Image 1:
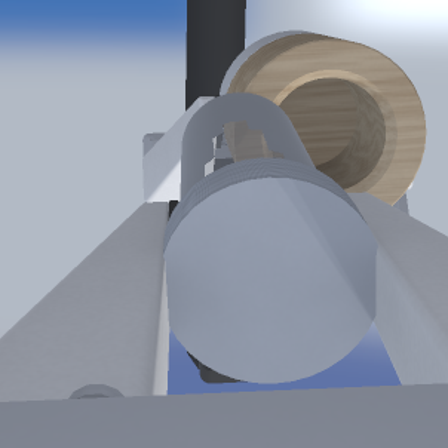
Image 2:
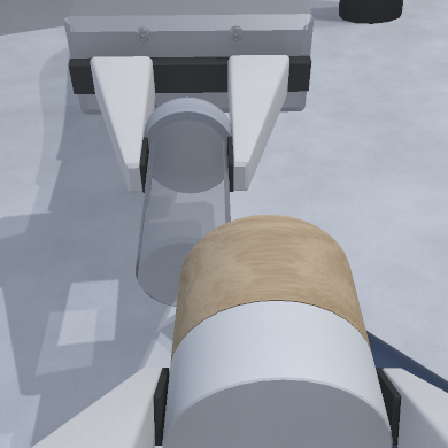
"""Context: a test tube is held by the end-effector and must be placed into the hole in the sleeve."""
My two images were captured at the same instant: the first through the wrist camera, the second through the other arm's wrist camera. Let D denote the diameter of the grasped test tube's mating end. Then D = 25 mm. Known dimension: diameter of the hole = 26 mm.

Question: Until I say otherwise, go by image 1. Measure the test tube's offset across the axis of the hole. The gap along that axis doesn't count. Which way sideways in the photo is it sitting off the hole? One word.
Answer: left
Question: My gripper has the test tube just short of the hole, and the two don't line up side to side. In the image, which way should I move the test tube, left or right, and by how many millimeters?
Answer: Right, 20.3 mm
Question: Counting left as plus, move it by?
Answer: -20.3 mm
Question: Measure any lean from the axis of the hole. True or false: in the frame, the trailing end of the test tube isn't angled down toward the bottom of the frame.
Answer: False
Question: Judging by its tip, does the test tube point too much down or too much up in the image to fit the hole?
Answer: up
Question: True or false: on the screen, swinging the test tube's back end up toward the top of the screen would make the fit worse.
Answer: False
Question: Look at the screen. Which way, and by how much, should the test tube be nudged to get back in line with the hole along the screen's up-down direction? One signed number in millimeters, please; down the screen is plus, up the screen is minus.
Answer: -1.7 mm
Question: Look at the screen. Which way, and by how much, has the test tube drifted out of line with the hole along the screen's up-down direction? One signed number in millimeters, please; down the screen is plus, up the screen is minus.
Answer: +1.7 mm
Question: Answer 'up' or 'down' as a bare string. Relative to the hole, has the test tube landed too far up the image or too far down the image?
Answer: down
